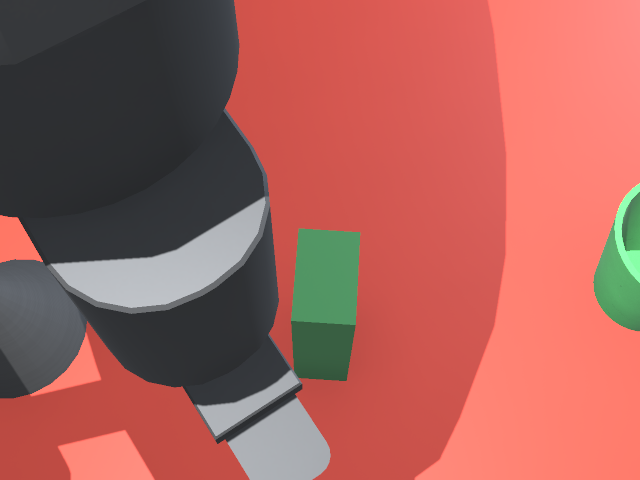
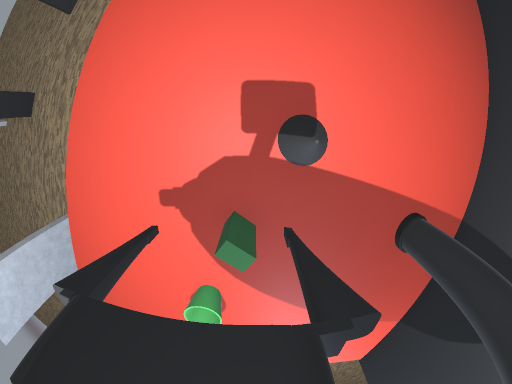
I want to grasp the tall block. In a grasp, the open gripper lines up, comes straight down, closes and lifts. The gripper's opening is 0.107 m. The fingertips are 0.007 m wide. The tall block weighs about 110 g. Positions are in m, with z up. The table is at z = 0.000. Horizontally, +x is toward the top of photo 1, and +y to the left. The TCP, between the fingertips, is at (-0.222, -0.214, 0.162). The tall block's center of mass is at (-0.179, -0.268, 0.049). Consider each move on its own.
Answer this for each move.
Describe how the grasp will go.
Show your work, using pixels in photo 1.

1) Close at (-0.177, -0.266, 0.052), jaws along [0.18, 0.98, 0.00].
Open fingertips: (215, 286) and (427, 324)
Their height above the table: 0.052 m
Way in: clear.
The fingers overlap it by 0.046 m from their tips.
Width at the pads: 0.028 m
Once gripped, the pads press on it about 5° from head-on.
Weight: about 110 g
Center of mass: (324, 311), 0.002 m horizontally from the middle of where it's gripped
The pads can hold that.
Answer: It's held firmly, and lifts cleanly.

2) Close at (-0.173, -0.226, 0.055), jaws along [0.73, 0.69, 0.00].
Open fingertips: (170, 222) and (313, 371)
Their height above the table: 0.055 m
Way in: clear.
The fingers overlap it by 0.042 m from their tips.
They only catch its edge, so the first finger pushes it aside.
Answer: A finger catches its edge, and pushes it aside.
